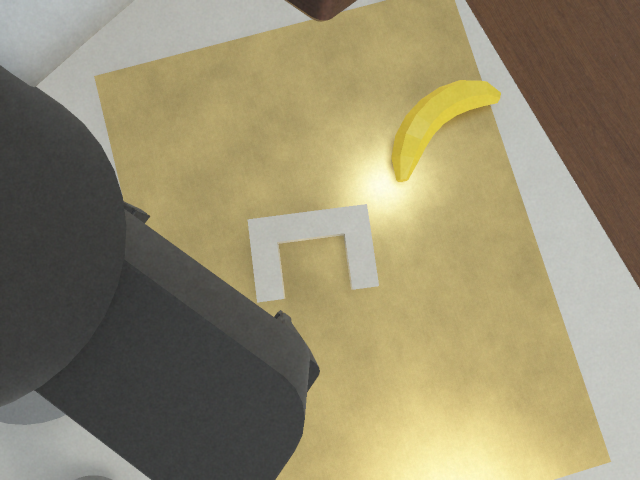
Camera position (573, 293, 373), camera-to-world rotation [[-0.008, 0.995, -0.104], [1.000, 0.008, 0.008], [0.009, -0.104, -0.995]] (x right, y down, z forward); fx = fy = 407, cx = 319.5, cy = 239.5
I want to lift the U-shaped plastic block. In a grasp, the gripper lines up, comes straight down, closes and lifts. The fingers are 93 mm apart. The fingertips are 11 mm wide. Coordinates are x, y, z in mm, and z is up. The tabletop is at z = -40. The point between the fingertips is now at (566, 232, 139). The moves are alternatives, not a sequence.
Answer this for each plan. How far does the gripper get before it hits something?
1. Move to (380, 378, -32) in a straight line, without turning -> About 259 mm
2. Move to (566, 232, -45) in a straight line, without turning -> About 179 mm
